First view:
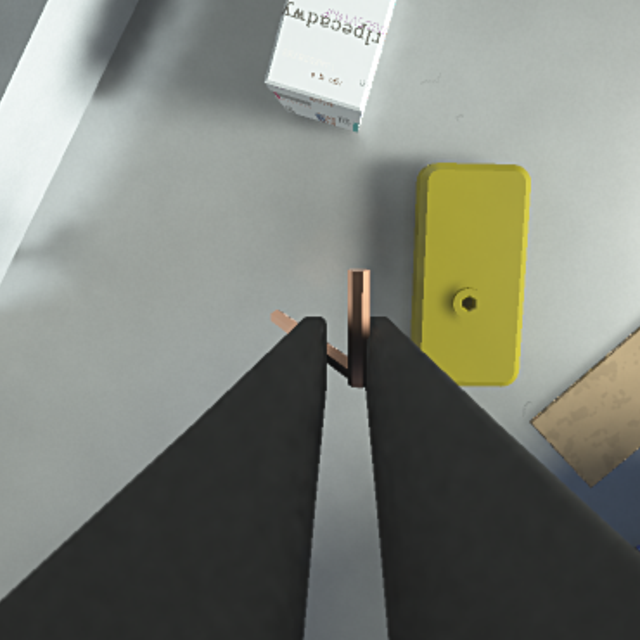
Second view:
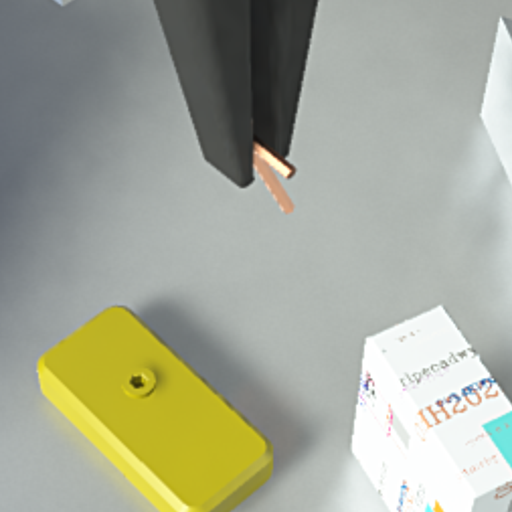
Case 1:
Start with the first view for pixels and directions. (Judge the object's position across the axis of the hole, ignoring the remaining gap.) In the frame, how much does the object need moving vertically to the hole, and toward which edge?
3 mm, toward the bottom edge
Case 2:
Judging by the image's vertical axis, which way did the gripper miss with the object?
Up
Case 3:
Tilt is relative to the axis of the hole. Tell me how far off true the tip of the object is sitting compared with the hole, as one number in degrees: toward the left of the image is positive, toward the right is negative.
22°
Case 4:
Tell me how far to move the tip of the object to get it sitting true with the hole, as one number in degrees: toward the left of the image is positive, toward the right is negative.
-22°
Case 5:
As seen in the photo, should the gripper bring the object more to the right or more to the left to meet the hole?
It should bring it more to the right.
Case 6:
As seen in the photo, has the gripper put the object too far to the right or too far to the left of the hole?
It has put it too far to the left.
